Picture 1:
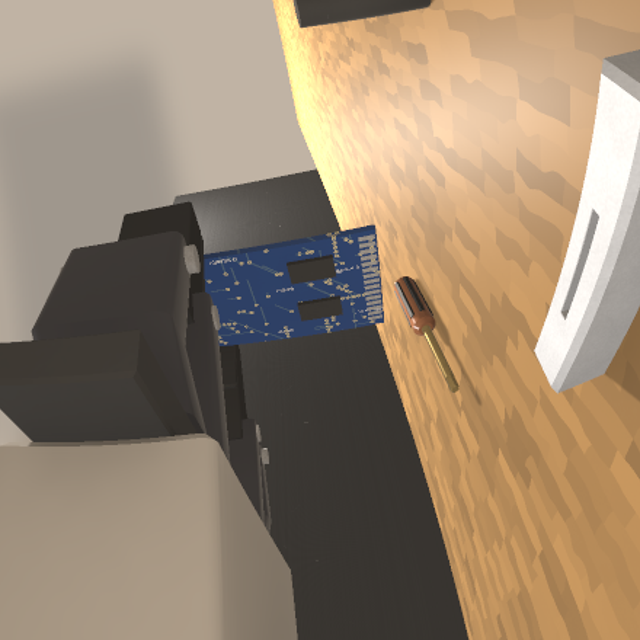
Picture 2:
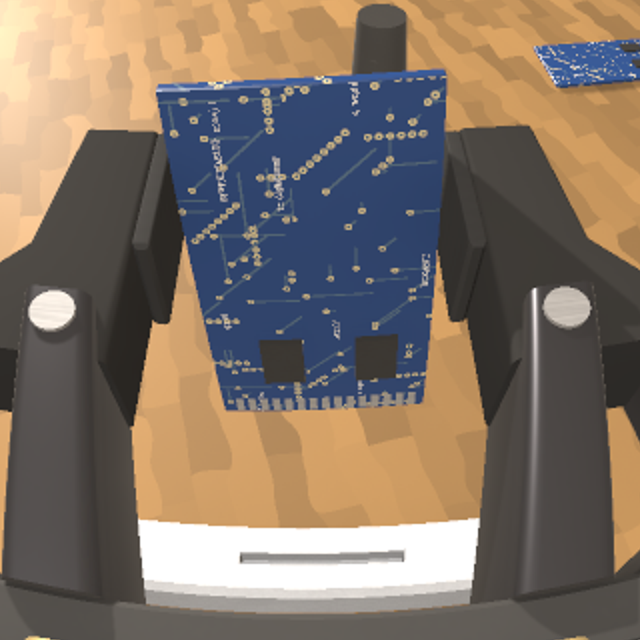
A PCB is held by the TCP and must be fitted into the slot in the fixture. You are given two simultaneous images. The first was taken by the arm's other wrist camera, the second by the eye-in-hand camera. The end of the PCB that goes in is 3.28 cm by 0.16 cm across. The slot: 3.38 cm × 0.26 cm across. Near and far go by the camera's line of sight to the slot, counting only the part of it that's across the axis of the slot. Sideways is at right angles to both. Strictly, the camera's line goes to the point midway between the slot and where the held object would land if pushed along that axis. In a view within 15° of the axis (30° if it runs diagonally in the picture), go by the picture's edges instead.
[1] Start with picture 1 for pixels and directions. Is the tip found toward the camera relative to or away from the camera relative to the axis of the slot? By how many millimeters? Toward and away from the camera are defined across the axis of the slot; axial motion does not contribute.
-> 10 mm away
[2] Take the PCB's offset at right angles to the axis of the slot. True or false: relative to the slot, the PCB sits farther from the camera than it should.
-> True
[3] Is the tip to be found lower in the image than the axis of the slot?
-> no
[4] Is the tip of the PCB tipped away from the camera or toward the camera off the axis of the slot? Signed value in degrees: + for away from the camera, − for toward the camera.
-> -5
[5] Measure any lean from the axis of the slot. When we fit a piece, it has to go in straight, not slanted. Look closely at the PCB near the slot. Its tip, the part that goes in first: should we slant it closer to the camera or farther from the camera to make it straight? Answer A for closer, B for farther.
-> B
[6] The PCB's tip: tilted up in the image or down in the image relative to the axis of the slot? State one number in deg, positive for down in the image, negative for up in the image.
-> 2
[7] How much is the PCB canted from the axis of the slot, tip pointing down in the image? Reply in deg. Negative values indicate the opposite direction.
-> 2
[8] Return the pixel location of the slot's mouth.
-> (579, 269)
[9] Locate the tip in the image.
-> (380, 277)
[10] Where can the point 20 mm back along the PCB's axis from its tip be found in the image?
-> (296, 293)
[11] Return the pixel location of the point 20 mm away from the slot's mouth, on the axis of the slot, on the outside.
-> (505, 294)
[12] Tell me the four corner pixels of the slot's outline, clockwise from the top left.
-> (592, 208), (598, 216), (565, 319), (560, 312)
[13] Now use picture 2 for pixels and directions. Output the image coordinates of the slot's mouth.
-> (322, 559)
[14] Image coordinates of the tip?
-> (323, 406)
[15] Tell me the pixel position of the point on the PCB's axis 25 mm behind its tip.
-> (317, 314)
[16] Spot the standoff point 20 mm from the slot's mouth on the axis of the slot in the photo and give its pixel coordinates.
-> (324, 531)
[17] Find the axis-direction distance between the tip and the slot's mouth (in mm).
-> 46
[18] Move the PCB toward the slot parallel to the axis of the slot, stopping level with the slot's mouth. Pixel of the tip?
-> (320, 499)
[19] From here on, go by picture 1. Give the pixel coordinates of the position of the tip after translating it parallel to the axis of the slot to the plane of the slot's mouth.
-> (550, 231)
